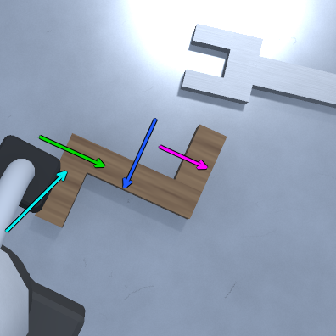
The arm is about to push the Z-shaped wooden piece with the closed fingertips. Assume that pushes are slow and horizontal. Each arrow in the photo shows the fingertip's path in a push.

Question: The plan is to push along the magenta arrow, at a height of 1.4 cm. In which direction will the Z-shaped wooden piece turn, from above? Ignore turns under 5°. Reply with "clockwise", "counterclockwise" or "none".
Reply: clockwise

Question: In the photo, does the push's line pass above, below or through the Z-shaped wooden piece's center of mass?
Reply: Above it

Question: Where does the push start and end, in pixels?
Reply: From [160, 146] to [205, 167]
